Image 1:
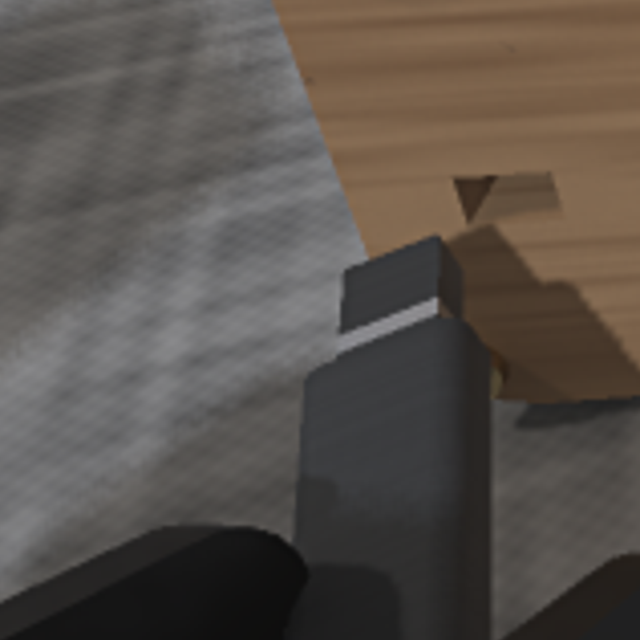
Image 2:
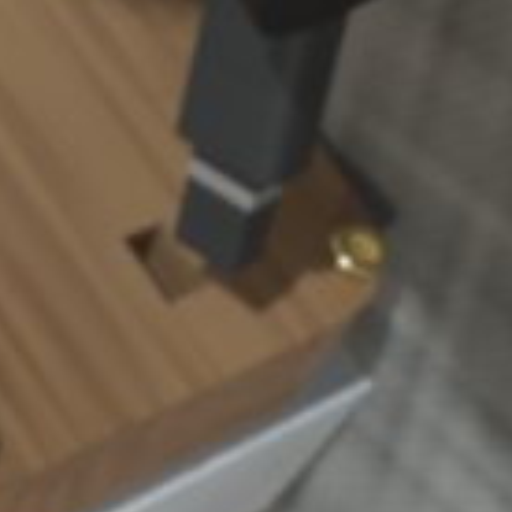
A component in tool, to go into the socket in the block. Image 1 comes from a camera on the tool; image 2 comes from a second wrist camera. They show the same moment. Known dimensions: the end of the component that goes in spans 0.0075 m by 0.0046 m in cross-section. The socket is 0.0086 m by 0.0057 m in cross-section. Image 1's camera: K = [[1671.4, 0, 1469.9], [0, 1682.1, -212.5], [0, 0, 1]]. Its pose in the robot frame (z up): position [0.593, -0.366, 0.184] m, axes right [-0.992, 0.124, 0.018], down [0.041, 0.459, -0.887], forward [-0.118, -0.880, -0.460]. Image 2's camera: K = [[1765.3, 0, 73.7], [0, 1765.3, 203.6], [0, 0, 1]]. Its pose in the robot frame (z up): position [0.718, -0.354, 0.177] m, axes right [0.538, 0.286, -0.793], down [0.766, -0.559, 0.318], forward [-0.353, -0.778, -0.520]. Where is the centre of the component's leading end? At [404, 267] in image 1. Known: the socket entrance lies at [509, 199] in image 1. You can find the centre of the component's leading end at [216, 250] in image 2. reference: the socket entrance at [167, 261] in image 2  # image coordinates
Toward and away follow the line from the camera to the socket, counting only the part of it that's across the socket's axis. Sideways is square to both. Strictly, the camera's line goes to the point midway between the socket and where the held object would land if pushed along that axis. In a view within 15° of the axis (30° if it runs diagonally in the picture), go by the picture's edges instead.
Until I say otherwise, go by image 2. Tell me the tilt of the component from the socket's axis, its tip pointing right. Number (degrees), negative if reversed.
15

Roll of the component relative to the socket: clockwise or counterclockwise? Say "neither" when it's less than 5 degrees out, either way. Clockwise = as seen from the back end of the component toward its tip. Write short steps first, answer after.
Across its tip, its midline runs from [187, 231] to [246, 269]
Matched to the socket, that would run from [191, 229] to [243, 271]
So it's rolled about 9° counterclockwise
Final answer: counterclockwise

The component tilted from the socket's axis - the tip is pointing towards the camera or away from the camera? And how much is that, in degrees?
towards, 14 degrees
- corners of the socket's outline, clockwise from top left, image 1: [452, 178], [551, 171], [565, 219], [468, 226]
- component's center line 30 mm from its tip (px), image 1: [393, 557]
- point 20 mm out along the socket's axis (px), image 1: [416, 364]
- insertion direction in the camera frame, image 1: [-0.12, -0.46, 0.88]
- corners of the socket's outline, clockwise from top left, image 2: [122, 237], [165, 219], [211, 284], [169, 303]
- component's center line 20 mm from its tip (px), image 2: [260, 73]
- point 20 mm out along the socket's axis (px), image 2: [237, 146]
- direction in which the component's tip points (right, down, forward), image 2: [-0.15, 0.81, 0.57]
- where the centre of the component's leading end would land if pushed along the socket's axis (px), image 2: [183, 302]
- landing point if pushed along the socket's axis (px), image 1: [450, 191]
